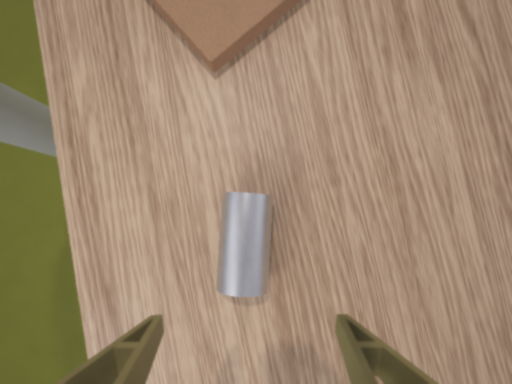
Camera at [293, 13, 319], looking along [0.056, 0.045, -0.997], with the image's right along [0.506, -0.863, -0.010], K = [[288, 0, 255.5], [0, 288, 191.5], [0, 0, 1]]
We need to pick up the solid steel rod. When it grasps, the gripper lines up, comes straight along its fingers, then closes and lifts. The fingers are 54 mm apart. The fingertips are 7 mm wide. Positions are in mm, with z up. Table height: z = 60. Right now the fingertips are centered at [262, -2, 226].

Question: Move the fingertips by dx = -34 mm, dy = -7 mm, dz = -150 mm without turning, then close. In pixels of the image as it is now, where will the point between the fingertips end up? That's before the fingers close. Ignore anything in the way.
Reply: [241, 294]

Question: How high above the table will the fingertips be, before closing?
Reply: 16 mm

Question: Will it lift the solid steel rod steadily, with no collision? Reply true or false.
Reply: false

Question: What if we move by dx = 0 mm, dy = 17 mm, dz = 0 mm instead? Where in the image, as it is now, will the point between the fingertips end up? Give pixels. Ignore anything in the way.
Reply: [201, 294]

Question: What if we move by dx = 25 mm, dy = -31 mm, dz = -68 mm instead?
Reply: [325, 264]

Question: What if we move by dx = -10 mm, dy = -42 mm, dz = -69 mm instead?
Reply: [310, 331]

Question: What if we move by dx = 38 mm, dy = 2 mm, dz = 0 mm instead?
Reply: [304, 215]

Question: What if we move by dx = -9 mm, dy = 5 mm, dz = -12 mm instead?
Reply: [224, 325]

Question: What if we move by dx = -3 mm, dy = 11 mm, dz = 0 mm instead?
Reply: [213, 314]

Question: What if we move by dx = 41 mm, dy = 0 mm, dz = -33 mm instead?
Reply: [300, 209]

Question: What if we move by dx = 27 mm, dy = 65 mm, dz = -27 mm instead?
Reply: [150, 162]
